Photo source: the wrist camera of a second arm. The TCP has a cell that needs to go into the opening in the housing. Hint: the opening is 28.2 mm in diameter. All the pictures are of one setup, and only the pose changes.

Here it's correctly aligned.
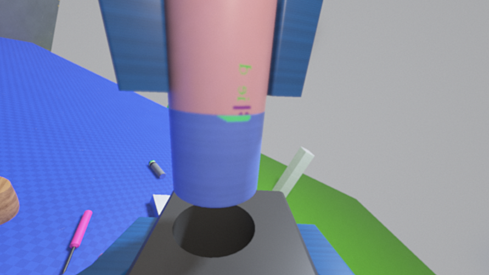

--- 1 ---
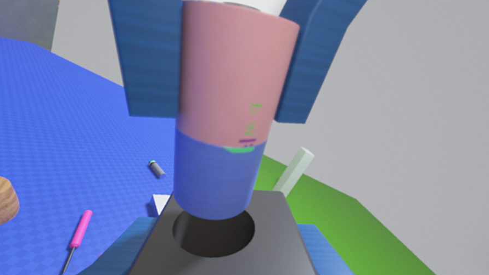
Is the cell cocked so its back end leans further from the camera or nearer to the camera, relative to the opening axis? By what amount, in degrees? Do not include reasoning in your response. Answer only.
nearer, 10°
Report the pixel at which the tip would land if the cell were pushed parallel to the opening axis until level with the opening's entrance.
[212, 218]

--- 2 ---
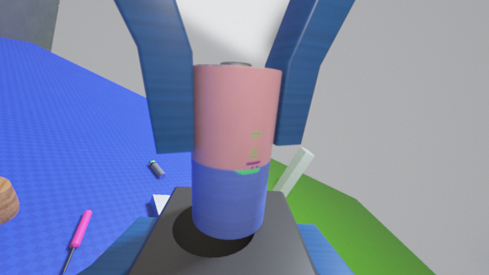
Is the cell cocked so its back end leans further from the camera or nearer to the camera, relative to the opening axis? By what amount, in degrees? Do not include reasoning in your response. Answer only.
0°
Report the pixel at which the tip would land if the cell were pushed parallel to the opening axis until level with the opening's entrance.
[227, 214]

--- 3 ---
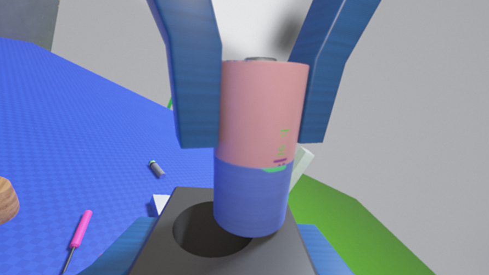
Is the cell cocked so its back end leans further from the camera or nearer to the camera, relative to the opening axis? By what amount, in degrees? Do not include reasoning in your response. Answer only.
nearer, 1°
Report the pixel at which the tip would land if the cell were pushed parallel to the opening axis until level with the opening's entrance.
[248, 215]

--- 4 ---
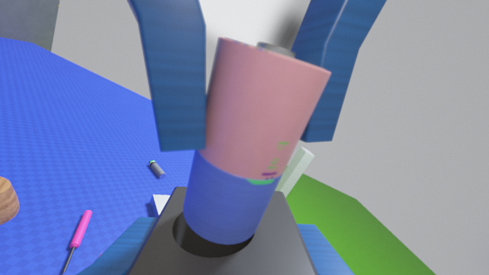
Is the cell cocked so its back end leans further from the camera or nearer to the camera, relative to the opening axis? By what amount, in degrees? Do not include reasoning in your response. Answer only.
nearer, 9°
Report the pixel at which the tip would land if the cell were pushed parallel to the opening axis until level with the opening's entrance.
[221, 222]
